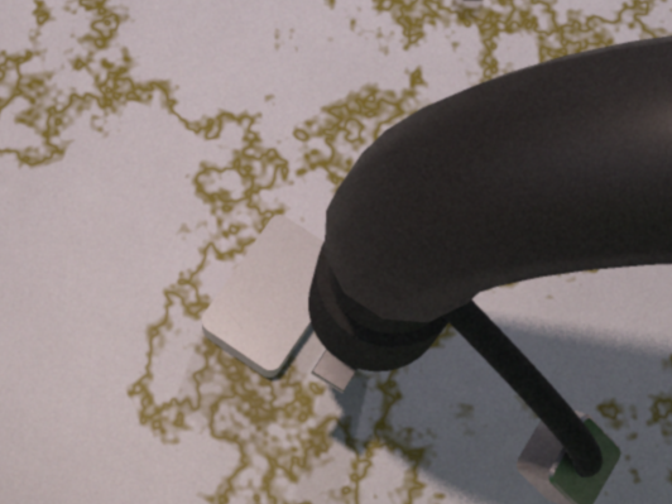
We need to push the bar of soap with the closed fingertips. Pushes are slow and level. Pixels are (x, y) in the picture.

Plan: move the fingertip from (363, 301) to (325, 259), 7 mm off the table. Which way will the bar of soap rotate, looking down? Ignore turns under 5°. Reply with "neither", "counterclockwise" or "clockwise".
counterclockwise
